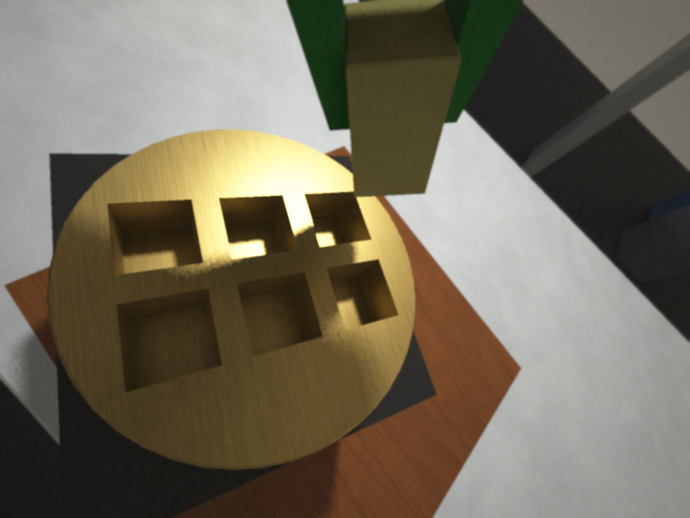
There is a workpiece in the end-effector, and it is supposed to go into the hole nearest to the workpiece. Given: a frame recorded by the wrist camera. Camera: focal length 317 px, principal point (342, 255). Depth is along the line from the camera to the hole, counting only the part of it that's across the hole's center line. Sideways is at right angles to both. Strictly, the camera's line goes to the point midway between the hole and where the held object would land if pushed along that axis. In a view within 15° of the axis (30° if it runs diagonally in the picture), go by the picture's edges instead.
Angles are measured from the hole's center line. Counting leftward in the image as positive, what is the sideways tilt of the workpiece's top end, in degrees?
23°

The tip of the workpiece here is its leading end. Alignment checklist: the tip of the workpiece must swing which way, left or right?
left

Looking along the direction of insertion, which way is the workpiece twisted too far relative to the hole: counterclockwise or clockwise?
clockwise

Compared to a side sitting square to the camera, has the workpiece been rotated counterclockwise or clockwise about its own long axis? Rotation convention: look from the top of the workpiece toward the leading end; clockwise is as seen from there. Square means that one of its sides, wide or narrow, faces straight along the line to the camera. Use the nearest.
Counterclockwise

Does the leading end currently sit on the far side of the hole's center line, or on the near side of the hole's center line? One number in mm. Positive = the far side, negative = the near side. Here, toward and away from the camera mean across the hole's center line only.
2
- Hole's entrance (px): (338, 217)
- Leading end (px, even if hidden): (386, 169)
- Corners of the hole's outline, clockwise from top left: (303, 193), (354, 191), (371, 239), (319, 246)
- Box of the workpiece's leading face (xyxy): [353, 142, 422, 197]
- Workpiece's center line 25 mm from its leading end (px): (390, 115)
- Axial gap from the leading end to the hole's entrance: 39 mm
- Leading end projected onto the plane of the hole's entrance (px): (346, 218)
